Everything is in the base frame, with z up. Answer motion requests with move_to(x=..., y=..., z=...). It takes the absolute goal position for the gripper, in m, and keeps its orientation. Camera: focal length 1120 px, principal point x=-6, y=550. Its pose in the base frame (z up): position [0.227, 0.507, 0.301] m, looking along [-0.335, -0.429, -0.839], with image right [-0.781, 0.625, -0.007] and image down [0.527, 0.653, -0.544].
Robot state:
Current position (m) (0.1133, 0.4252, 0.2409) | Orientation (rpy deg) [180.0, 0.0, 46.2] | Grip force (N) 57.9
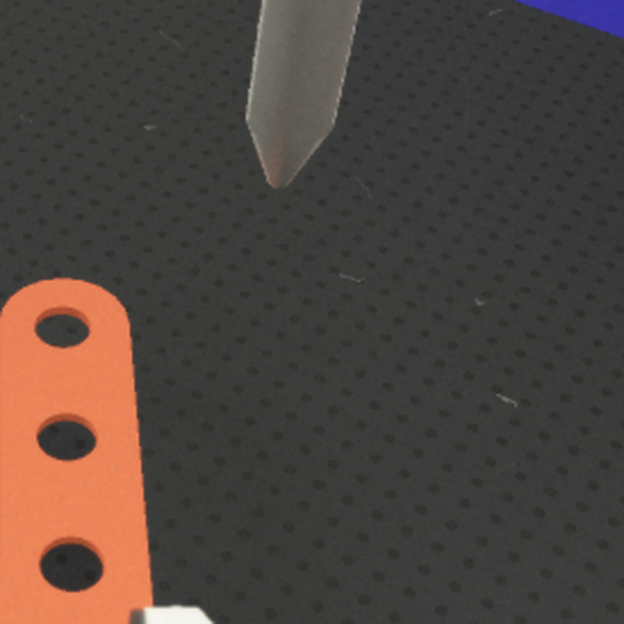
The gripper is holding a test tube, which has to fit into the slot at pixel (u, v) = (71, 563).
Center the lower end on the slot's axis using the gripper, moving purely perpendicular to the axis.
move_to(x=0.1404, y=0.4172, z=0.2409)
